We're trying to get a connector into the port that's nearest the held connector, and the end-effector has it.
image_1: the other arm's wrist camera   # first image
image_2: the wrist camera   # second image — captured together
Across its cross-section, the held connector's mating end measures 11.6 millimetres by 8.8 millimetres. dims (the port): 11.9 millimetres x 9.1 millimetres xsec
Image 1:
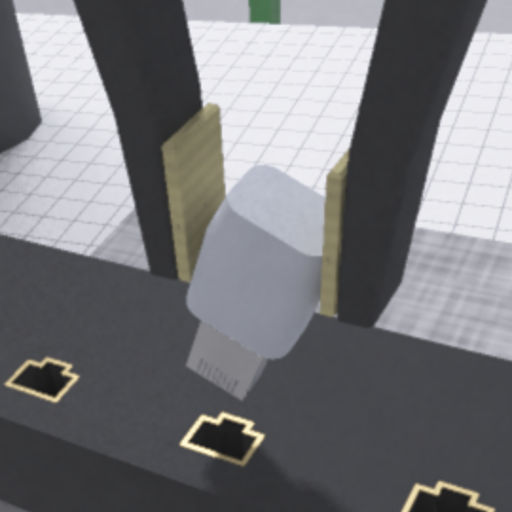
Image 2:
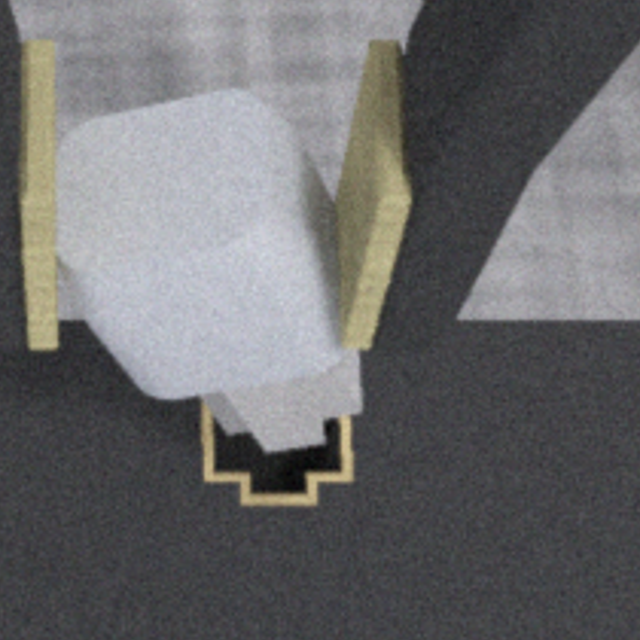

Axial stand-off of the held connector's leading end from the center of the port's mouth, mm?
14.7 mm
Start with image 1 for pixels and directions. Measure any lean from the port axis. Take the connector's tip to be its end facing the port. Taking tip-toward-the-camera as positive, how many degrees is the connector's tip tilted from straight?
-11 degrees
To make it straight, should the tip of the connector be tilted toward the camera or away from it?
The tip should be tilted 11° toward the camera.
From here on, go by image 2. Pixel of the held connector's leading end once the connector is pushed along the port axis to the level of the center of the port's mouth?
[277, 462]
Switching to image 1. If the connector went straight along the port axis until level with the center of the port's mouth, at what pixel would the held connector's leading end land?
[227, 432]
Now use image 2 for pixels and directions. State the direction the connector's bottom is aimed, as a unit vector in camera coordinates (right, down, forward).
[0.36, 0.30, 0.88]
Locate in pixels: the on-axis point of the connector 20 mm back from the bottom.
[222, 279]
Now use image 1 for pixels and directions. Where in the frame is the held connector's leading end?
[222, 372]
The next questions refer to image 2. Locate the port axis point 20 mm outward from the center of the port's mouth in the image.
[298, 335]
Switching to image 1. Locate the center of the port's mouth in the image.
[222, 440]
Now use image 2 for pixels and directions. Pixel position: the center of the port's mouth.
[276, 439]
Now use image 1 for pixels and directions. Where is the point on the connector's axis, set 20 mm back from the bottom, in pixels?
[256, 289]
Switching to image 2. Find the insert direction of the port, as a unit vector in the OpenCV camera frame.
[0.00, 0.32, 0.95]
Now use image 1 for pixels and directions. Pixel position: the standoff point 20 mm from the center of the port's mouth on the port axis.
[214, 356]
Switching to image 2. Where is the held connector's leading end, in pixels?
[293, 389]
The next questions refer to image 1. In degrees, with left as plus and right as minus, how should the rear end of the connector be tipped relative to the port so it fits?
+18°
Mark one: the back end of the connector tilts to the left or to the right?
right
